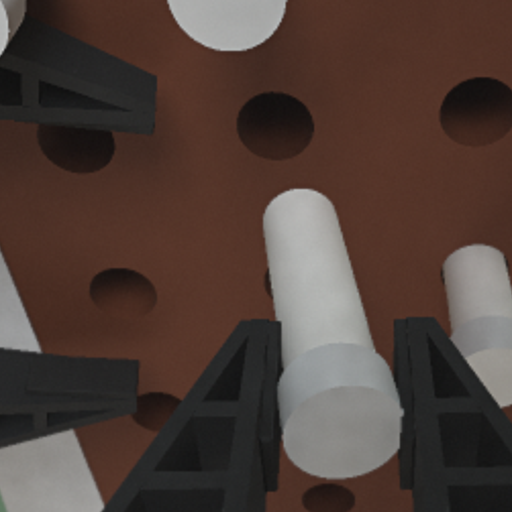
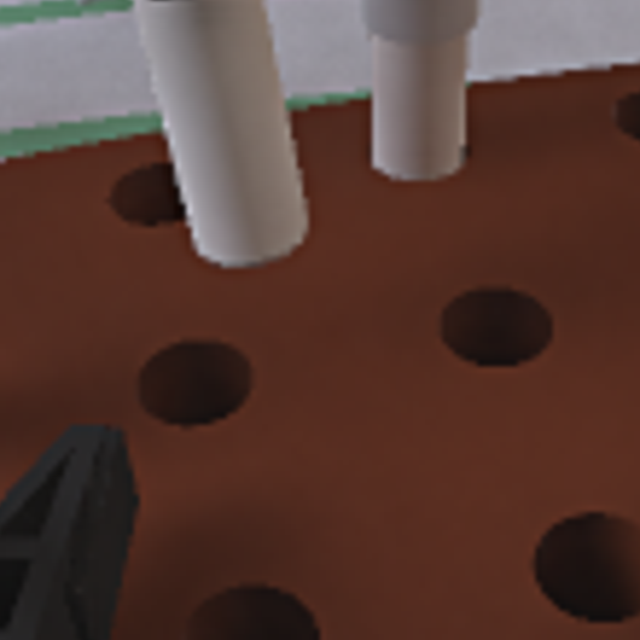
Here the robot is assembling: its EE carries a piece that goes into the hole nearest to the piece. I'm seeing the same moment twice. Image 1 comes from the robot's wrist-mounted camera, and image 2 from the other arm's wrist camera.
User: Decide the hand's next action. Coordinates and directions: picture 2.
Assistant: Swing the piece's rear end 6° to the right and 8° nearer to the camera, pivoting on its tip. Shift the piece 0.009 m to the left and 0.004 m nearer to the camera. Then guide it straight in.
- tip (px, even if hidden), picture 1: x=299, y=219
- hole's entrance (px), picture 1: x=275, y=127
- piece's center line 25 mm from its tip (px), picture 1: x=316, y=299
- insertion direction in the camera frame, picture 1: [0.00, -0.65, 0.76]
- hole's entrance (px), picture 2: x=194, y=381
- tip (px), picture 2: x=253, y=238
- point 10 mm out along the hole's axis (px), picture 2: x=184, y=318
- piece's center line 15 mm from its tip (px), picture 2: x=225, y=118
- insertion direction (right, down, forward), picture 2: [-0.02, 0.68, 0.74]
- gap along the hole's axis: 0.016 m
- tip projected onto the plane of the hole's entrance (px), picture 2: x=264, y=344
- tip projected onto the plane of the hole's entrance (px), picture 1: x=302, y=168
